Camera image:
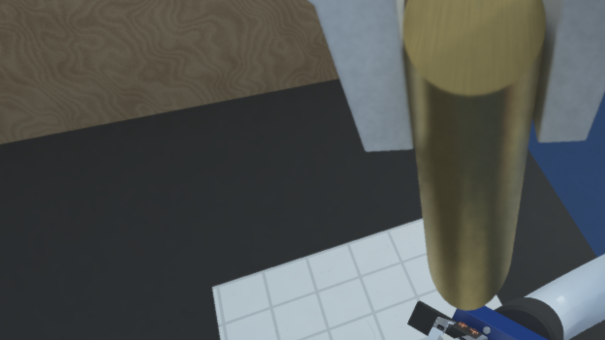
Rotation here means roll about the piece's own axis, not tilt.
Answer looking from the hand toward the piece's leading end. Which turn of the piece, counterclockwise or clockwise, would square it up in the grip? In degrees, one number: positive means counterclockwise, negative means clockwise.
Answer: 7
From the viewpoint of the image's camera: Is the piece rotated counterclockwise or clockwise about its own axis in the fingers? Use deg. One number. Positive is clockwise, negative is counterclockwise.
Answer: 7
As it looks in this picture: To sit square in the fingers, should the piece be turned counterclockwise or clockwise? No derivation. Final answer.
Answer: Counterclockwise
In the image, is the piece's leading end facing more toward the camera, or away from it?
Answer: Away
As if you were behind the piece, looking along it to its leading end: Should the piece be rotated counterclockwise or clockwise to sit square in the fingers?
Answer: Counterclockwise
